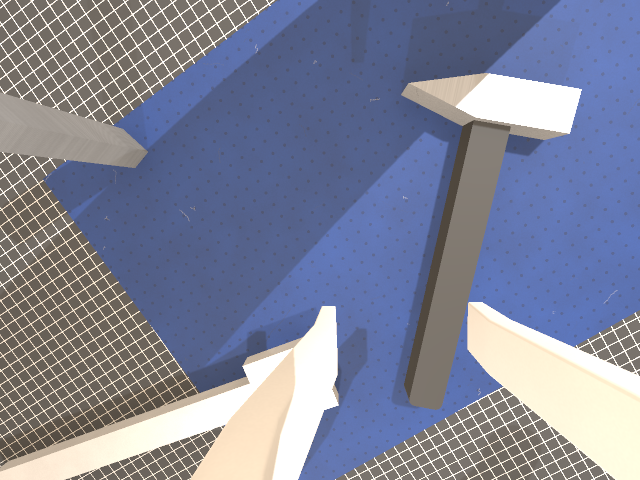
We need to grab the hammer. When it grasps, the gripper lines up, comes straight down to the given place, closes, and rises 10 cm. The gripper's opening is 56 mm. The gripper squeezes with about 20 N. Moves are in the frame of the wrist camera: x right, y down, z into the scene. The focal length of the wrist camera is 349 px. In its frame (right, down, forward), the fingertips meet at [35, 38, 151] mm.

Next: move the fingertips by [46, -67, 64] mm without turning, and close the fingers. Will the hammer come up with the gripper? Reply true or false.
true

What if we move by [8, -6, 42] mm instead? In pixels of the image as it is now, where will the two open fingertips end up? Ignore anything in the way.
[347, 298] and [450, 295]

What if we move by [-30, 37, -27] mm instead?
[255, 452] and [413, 452]

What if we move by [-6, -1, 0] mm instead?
[321, 326] and [452, 323]

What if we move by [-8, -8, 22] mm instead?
[318, 301] and [432, 298]

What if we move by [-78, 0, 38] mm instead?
[189, 311] and [291, 308]

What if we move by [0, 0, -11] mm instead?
[337, 336] and [479, 333]
